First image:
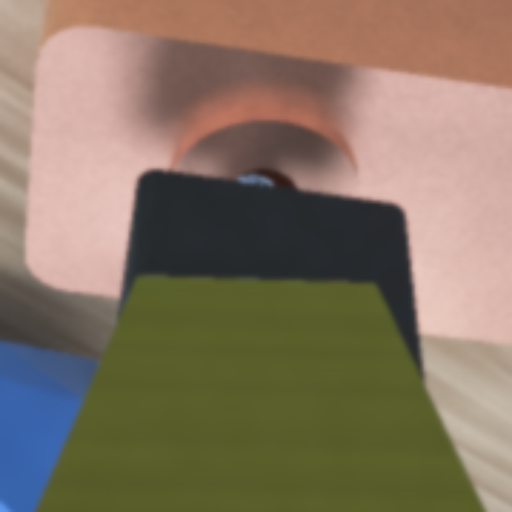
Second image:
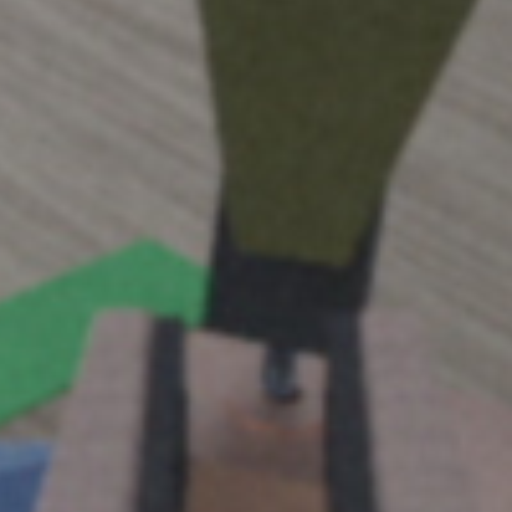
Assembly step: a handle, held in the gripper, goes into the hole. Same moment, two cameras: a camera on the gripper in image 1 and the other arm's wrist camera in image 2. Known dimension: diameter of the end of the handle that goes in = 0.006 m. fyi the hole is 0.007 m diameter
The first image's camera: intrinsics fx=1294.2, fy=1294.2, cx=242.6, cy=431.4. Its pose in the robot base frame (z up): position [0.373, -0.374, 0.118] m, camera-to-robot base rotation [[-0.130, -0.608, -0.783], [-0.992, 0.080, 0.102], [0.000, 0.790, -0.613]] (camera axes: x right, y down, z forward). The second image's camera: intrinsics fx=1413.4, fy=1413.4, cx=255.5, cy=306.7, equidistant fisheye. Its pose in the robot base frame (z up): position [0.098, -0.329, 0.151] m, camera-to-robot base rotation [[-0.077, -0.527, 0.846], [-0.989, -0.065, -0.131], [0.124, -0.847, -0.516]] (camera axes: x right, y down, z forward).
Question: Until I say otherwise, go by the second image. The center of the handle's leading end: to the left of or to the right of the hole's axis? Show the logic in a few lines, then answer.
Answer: Leading end at (275, 389), hole at (282, 392)
Gap along the axis ≈ 0.4 mm
Pushed straight in, it lands at (275, 391)
Its miss has a component of 7.7 px to the left
Scale that way ≈ 6.1 px/mm
Offset = 7.7 / 6.1 = 1.3 mm
=> left
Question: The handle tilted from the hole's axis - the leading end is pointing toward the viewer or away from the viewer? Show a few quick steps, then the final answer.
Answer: Leading end at (275, 389)
20 mm back along its center line: (292, 279)
If it were straight, that would be at (292, 284)
The difference has a component of 5.3 px away from the viewer
At about 3.18 px/mm, that's 5.3 / 3.18 = 1.7 mm
Its back end leans asin(1.7 / 20) = 5° that way, so its leading end points toward the viewer
=> toward
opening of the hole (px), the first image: (263, 196)
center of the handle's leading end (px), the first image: (251, 198)
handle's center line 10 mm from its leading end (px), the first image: (251, 263)
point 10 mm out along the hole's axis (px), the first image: (264, 267)
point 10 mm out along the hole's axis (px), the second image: (290, 341)
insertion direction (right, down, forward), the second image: [-0.12, 0.85, 0.52]
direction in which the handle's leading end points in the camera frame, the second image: [-0.13, 0.89, 0.44]
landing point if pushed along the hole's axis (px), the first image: (251, 195)
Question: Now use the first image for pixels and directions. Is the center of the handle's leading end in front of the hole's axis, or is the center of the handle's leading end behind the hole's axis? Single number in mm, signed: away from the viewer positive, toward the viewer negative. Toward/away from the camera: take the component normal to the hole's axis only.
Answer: -0.1
